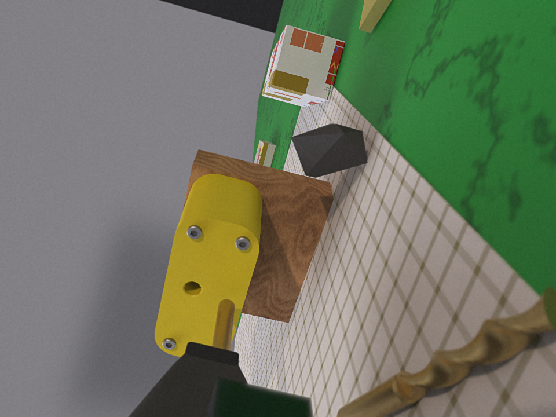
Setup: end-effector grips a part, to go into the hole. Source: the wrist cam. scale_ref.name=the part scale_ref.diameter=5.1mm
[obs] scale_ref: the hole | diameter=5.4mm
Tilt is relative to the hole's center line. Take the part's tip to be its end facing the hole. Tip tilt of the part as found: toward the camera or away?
As found, the tip is tilted 8° away from the camera.
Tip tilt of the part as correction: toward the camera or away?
As correction, the tip should be tilted 8° toward the camera.
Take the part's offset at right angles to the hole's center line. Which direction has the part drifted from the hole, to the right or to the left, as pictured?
It has drifted to the right.
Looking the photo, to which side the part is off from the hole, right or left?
Right
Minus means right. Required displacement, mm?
11.3 mm
